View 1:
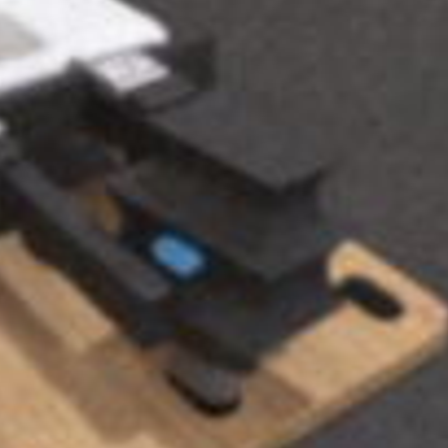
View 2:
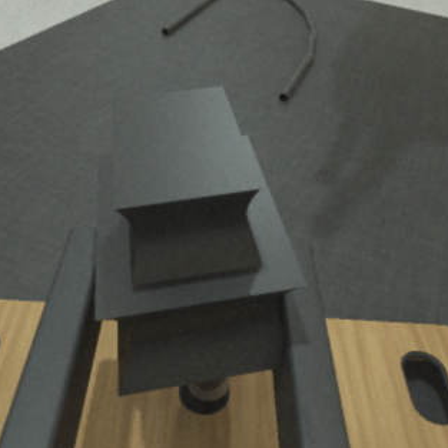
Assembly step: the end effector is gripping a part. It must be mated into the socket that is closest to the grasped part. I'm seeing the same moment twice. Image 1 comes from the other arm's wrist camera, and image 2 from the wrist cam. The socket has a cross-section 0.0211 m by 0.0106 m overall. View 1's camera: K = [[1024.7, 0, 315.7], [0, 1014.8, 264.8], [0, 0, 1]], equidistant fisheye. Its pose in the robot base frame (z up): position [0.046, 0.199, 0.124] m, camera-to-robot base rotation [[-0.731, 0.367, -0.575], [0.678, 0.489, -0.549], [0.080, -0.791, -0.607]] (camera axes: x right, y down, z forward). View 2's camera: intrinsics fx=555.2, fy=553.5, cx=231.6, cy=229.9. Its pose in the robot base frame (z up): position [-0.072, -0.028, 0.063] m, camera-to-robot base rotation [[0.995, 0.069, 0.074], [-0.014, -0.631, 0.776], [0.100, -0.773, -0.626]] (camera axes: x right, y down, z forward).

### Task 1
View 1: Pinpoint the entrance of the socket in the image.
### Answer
(202, 388)
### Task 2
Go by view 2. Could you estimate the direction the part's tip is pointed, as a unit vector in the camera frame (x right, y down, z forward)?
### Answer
[0.05, 0.77, 0.63]
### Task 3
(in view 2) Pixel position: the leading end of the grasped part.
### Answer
(206, 367)
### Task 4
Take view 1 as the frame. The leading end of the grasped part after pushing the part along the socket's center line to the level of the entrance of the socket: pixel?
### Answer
(202, 388)
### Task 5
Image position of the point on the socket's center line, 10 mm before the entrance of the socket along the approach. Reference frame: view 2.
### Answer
(207, 349)
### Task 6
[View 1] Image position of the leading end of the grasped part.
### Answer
(202, 380)
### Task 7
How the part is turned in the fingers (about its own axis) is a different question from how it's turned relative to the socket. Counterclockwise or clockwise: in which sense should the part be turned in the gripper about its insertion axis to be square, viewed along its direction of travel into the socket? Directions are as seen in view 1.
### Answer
Clockwise
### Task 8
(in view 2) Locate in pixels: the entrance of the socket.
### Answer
(204, 374)
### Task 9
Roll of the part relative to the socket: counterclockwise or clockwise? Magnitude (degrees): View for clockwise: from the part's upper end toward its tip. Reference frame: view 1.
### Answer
counterclockwise, 9°
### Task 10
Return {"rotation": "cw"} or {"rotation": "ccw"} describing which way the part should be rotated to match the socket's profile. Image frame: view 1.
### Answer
{"rotation": "cw"}
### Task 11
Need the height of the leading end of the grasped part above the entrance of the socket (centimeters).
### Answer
0.30 cm
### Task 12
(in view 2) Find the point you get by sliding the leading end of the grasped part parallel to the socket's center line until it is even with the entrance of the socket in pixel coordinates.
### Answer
(205, 374)
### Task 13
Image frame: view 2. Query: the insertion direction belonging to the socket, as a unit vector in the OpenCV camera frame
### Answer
[-0.10, 0.77, 0.63]
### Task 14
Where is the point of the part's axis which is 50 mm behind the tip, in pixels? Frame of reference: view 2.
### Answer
(185, 209)
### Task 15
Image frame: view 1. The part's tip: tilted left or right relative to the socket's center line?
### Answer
left
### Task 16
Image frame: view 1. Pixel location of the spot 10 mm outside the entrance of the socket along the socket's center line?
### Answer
(203, 359)
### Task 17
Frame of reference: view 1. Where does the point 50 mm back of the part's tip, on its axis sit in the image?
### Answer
(231, 203)
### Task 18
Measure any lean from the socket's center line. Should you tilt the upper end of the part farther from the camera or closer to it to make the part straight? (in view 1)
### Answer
closer
